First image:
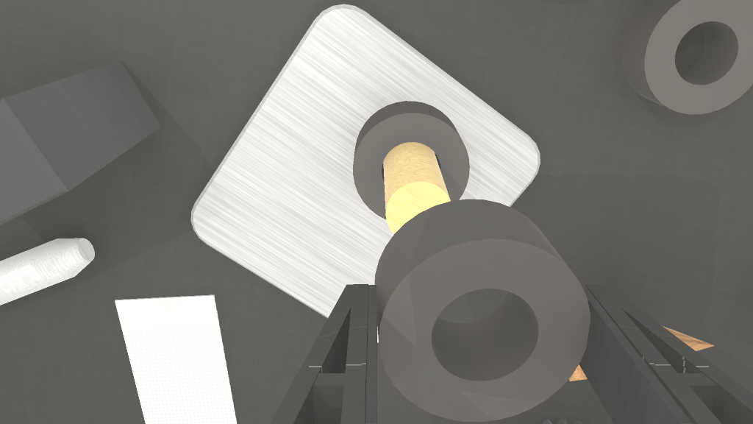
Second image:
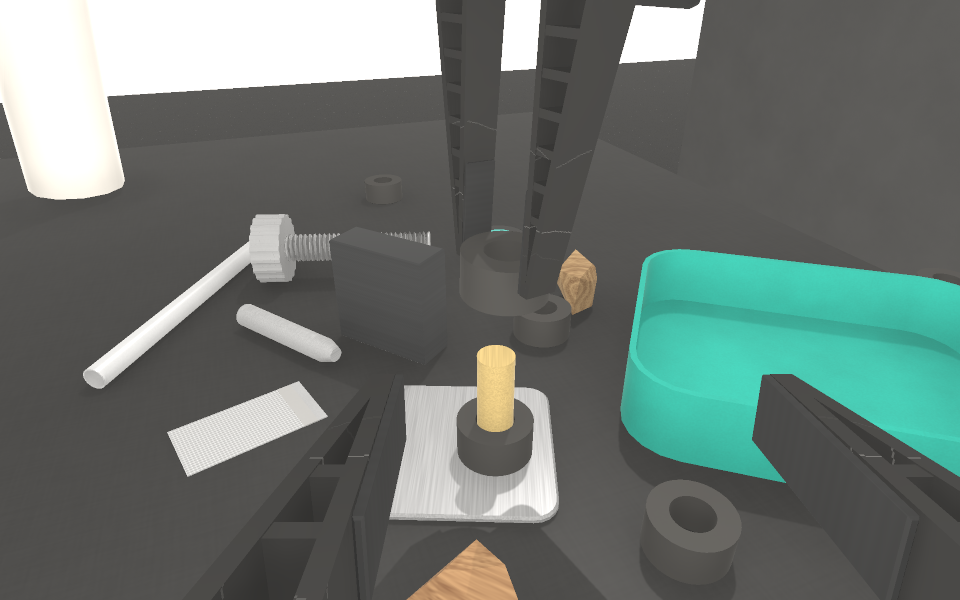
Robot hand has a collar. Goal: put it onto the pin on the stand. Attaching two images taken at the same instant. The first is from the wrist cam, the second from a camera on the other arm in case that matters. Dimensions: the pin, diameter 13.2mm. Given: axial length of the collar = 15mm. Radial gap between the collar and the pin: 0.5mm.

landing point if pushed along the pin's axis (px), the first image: (445, 217)
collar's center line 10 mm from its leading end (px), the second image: (506, 264)
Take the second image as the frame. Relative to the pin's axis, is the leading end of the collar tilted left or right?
left
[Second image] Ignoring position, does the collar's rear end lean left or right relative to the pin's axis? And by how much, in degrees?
2 deg right
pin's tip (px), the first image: (419, 213)
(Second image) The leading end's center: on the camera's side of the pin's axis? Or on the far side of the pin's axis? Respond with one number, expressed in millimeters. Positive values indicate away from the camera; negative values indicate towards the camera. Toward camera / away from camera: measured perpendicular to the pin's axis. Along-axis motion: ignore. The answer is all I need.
-4.7
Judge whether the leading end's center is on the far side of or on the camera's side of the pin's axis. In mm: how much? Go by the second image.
4.7 mm to the camera's side
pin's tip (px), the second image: (496, 355)
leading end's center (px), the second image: (504, 292)
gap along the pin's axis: 27.0 mm
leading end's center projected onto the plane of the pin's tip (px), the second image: (502, 363)
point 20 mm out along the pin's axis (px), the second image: (496, 304)
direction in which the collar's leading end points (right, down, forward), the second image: [-0.03, 0.86, 0.52]
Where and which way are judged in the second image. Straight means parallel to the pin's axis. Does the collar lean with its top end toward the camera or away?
toward
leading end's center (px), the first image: (464, 283)
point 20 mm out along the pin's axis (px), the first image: (427, 258)
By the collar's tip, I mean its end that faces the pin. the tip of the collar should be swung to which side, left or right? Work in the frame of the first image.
right
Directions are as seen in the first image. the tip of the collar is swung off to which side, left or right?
left
